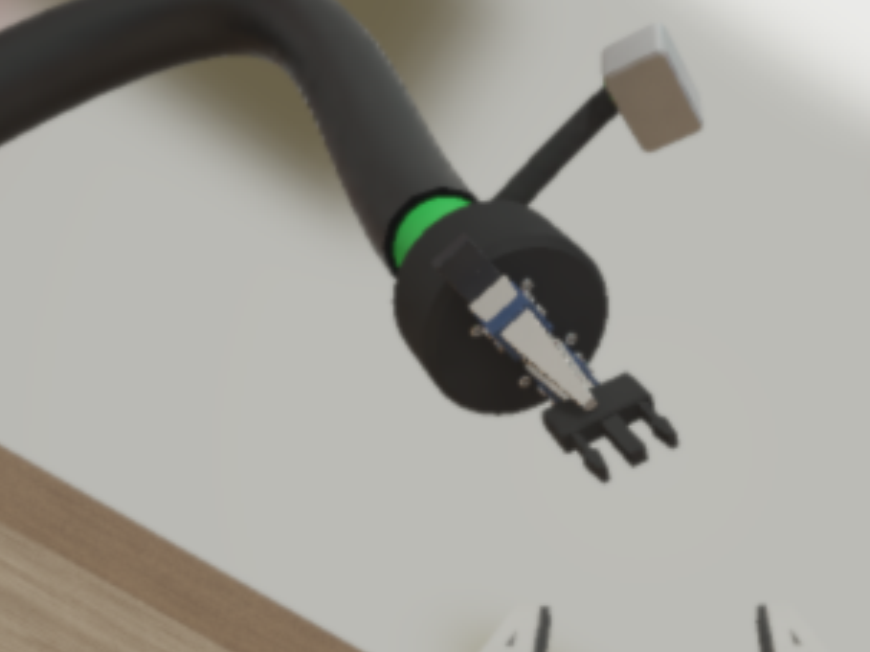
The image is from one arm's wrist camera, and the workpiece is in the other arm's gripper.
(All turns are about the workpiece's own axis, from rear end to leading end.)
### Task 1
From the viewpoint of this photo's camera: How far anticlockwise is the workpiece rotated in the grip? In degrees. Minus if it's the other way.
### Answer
-21
